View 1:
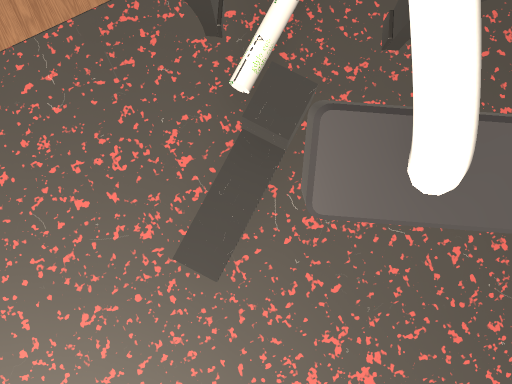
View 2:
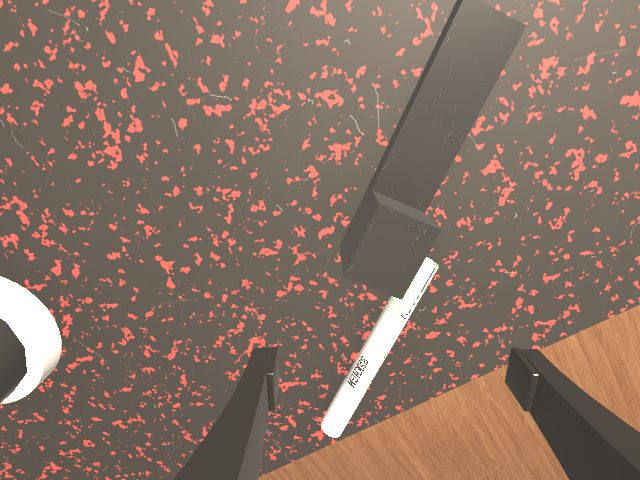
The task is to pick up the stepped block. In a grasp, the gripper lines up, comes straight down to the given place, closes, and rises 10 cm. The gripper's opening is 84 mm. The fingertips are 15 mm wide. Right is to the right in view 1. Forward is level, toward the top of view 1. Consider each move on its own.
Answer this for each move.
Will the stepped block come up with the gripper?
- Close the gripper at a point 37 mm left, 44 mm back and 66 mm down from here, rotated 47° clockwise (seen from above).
No.
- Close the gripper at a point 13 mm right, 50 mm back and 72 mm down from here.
No.
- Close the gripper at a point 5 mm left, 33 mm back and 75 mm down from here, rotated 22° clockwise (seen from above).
Yes.
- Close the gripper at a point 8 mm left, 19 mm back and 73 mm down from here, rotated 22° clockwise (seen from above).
Yes.
